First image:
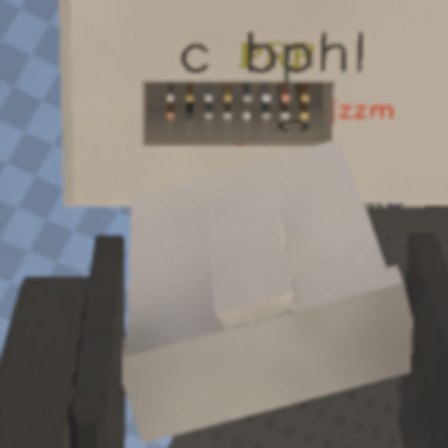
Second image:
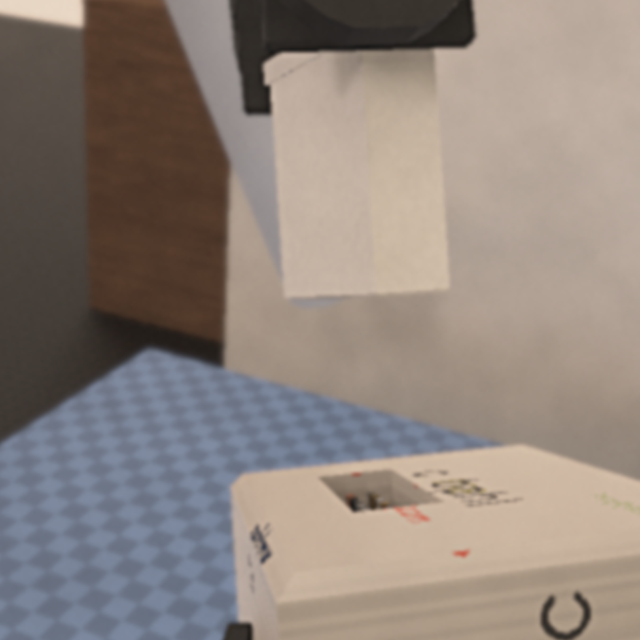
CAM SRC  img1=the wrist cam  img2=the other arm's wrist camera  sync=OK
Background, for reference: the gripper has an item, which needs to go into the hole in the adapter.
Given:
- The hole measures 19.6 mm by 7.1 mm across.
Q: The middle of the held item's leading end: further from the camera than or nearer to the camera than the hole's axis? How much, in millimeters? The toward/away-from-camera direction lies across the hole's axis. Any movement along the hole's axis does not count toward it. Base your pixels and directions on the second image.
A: 0 mm
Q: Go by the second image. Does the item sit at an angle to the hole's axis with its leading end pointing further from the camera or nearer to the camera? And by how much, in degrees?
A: further, 2 degrees
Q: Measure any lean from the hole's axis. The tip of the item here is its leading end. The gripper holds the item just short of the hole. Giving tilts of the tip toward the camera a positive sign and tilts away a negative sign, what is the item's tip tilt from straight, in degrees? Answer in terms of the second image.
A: -2°
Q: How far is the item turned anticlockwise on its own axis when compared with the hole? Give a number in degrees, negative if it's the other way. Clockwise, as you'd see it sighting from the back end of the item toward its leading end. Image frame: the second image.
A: 15
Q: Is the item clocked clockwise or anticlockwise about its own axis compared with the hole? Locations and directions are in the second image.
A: anticlockwise
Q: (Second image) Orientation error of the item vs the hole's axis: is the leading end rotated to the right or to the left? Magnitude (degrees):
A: 0 degrees
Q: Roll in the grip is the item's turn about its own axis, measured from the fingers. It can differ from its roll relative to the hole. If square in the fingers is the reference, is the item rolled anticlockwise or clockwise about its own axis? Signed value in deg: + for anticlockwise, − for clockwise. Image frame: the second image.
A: 15
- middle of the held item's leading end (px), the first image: (245, 197)
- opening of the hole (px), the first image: (238, 113)
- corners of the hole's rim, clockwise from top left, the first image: (142, 81), (334, 81), (332, 145), (142, 145)
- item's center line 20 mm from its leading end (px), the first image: (268, 344)
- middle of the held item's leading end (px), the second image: (360, 296)
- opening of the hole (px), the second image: (374, 488)
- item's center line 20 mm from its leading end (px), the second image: (346, 64)
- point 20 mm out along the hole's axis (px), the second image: (358, 254)
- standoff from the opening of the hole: 16 mm
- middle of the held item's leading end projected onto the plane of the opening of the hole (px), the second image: (373, 488)
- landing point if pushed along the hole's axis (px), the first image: (238, 114)
